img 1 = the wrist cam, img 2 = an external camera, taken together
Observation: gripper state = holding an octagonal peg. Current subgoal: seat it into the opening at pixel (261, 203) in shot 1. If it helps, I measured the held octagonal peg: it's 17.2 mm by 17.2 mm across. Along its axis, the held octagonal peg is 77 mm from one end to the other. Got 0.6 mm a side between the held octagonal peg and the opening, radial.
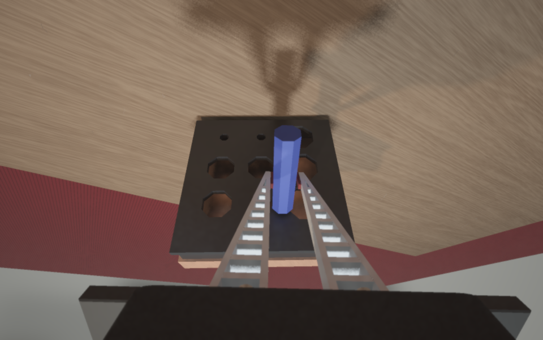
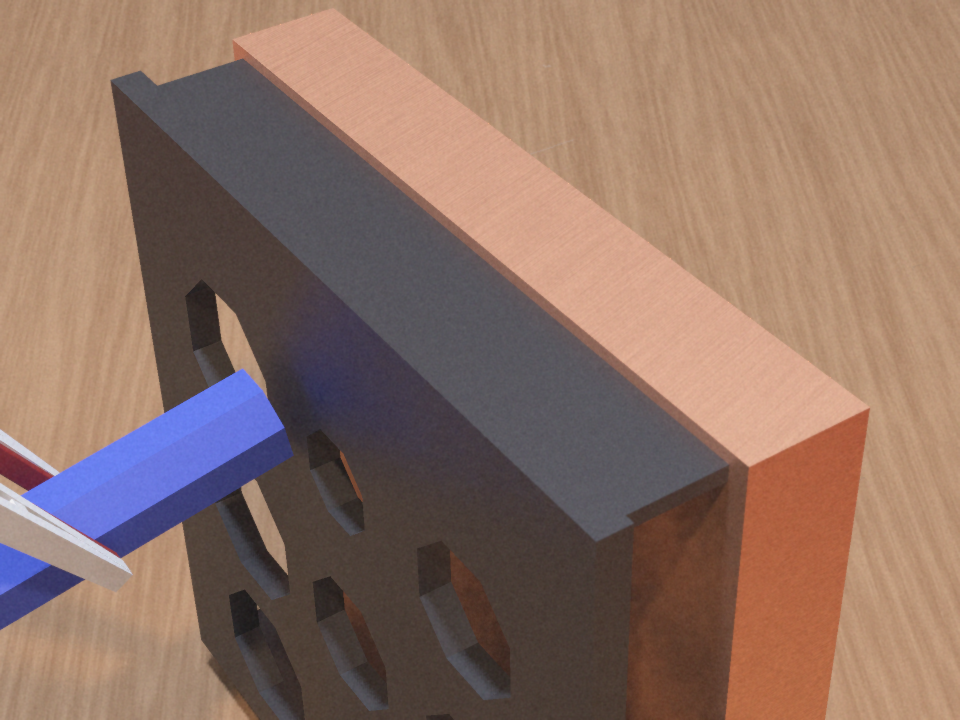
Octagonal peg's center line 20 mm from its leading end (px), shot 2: (163, 472)
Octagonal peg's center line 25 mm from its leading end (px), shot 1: (283, 186)
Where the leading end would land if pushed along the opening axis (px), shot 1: (282, 207)
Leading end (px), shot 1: (282, 205)
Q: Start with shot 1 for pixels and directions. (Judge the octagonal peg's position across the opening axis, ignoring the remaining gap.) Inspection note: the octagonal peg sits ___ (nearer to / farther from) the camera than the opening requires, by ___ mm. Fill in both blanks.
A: Nearer to, 3.1 mm
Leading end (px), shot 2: (264, 413)
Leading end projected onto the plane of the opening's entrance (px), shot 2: (280, 407)
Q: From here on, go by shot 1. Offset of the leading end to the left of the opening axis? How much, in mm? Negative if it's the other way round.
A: -18.6
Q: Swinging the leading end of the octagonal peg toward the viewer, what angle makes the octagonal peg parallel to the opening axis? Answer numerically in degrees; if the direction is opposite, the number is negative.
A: -10
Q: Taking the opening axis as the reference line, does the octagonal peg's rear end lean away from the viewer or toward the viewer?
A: Away
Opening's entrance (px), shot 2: (335, 483)
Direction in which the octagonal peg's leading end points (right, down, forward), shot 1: [-0.01, 0.71, 0.71]
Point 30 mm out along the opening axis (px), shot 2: (173, 554)
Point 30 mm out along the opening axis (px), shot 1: (260, 185)
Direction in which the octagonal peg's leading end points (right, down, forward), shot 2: [0.82, -0.49, 0.31]
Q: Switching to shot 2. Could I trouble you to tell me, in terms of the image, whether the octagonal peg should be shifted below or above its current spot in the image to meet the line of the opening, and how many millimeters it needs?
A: Below, 15.6 mm
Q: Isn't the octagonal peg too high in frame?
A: Yes
